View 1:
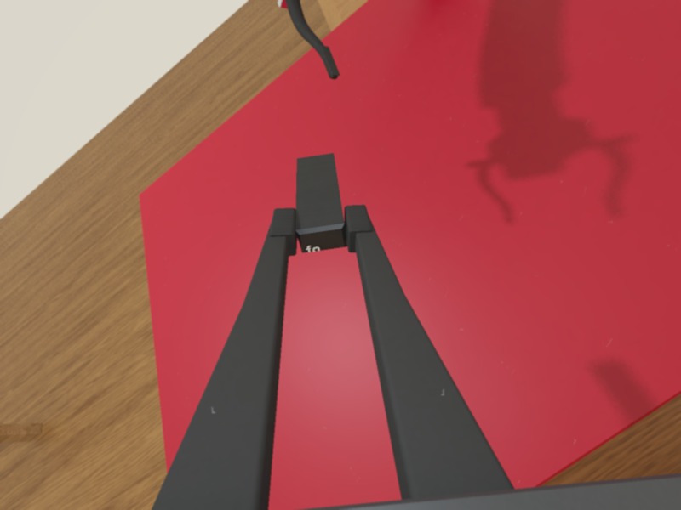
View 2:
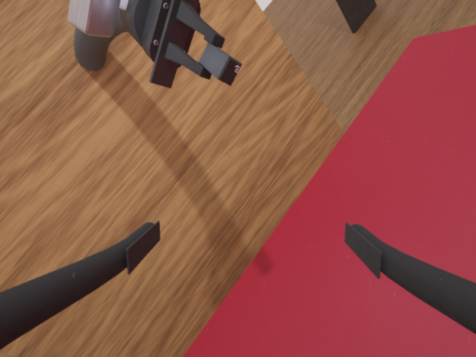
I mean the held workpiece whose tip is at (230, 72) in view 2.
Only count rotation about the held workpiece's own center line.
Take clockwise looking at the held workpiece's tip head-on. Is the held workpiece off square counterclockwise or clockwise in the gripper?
Clockwise
